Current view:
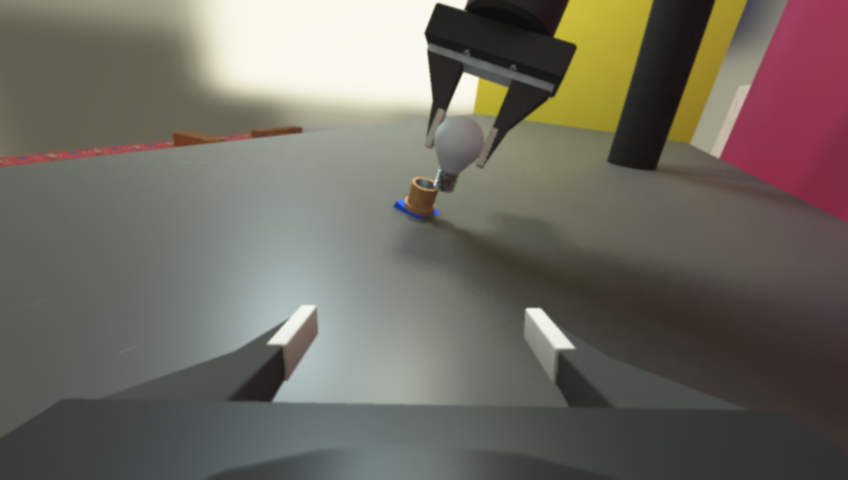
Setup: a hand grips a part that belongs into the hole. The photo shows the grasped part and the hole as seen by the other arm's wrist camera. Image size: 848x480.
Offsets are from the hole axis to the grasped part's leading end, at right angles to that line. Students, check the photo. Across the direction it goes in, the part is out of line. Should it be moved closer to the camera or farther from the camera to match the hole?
Farther
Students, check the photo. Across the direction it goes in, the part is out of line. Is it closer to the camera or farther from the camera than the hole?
Closer
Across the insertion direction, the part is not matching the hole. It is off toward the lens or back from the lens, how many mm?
Toward the lens, 3 mm.
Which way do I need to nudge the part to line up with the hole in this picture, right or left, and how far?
Left, 15 mm
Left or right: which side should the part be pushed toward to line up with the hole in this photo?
left
